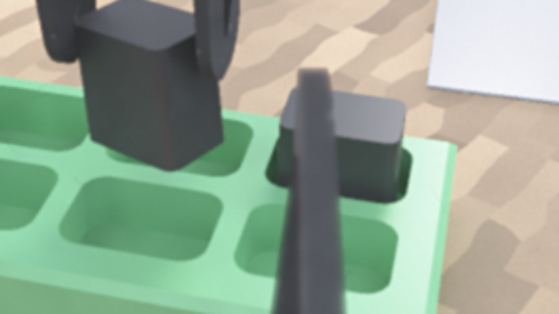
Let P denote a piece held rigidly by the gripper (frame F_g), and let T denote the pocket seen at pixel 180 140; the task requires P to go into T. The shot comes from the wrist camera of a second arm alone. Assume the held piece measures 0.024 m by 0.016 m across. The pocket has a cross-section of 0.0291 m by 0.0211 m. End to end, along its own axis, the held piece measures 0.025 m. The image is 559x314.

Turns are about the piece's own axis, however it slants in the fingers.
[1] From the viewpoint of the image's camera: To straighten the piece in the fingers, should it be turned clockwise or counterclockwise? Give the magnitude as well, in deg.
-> counterclockwise, 27°
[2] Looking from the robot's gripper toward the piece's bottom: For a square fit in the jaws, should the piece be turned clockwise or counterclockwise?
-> counterclockwise
